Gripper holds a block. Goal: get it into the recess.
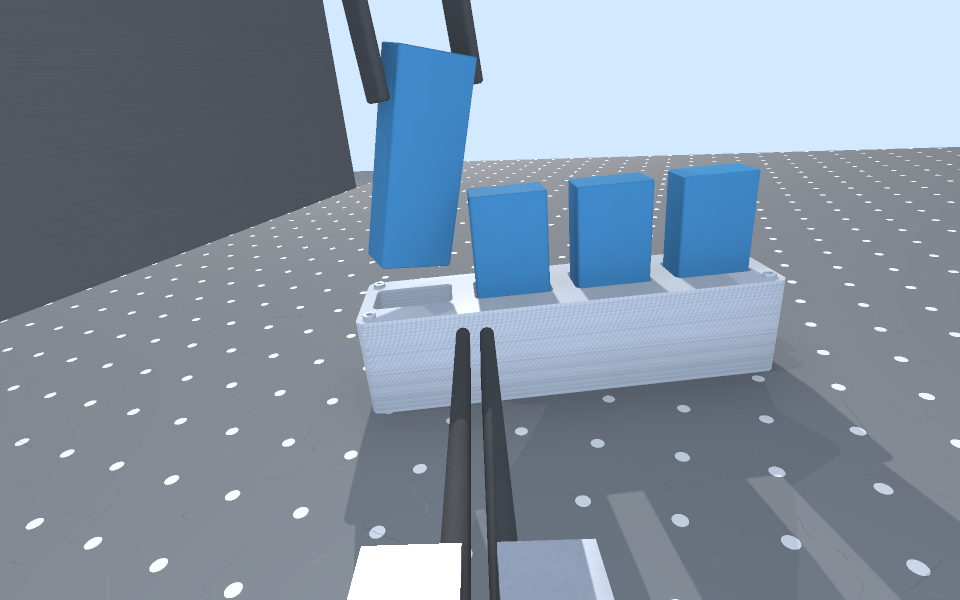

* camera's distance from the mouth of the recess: 24.0 cm
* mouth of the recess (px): (413, 296)
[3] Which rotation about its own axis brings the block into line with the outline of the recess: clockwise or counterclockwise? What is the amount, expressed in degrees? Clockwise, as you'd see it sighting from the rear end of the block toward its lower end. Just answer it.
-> clockwise, 26°
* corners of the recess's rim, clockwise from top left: (378, 290), (451, 283), (452, 301), (371, 309)
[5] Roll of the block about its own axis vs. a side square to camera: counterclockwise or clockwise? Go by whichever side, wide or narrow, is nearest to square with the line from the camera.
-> counterclockwise
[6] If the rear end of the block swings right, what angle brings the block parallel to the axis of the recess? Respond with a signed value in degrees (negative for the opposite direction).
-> -13
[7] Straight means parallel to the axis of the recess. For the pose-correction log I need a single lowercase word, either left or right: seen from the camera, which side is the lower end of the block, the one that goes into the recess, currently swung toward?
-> left
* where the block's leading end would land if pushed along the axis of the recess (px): (414, 292)
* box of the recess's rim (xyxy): [371, 283, 452, 309]
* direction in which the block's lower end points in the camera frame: [-0.15, 0.91, 0.39]
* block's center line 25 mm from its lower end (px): (414, 205)
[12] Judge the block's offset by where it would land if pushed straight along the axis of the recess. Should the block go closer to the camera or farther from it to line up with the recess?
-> Closer
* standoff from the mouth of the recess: 16.3 mm
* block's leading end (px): (409, 259)
